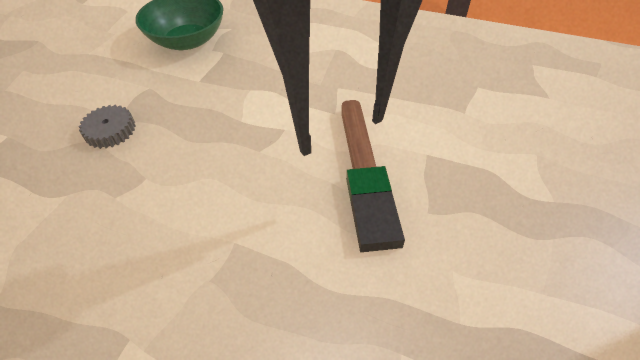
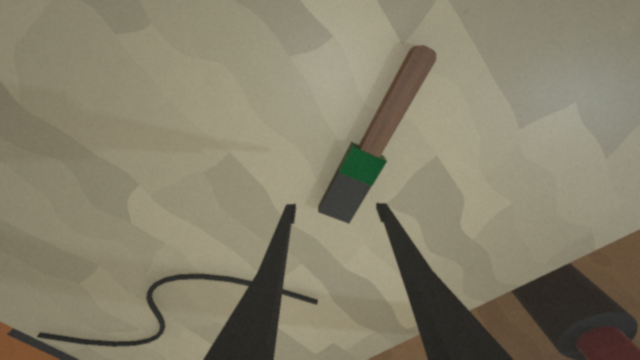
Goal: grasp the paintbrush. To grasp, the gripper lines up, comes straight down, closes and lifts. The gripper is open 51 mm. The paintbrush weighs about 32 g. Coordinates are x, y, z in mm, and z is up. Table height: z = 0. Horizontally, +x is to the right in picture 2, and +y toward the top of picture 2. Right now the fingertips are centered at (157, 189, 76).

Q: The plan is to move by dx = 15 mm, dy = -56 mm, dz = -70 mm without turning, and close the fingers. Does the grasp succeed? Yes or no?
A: No

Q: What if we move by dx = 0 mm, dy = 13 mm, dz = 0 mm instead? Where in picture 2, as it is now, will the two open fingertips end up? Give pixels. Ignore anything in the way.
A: (295, 187) and (377, 186)

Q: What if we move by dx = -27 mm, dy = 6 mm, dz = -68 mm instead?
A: (270, 158) and (329, 157)
